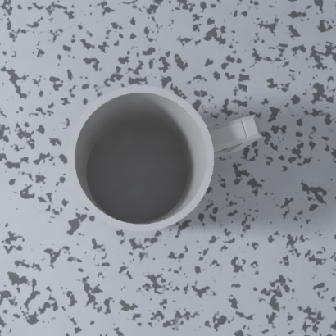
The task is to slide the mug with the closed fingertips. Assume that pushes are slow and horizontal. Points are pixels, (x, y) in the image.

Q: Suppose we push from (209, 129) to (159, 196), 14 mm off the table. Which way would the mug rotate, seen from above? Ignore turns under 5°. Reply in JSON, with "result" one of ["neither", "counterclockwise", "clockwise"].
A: {"result": "clockwise"}

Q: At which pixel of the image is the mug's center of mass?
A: (149, 164)

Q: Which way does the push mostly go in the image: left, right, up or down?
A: down
